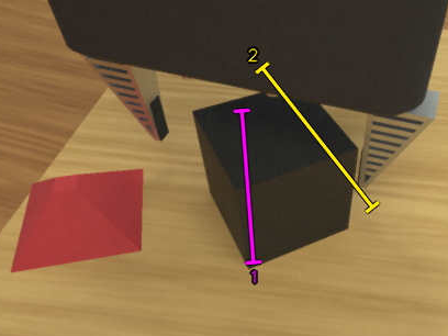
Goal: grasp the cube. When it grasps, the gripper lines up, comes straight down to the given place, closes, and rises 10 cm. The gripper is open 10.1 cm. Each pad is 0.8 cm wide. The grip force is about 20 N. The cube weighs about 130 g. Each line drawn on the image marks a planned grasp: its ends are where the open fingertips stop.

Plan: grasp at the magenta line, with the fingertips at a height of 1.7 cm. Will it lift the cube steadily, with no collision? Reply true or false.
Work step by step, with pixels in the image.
Open fingertips: (241, 110) and (253, 262)
Way in: clear.
The fingers overlap it by 3.4 cm from their tips.
Width at the pads: 5.3 cm
Once gripped, the pads press on it about 5° from head-on.
Weight: about 130 g
Center of mass: (275, 173), 1.5 cm horizontally from the middle of where it's gripped
The pads can hold that.
Answer: true
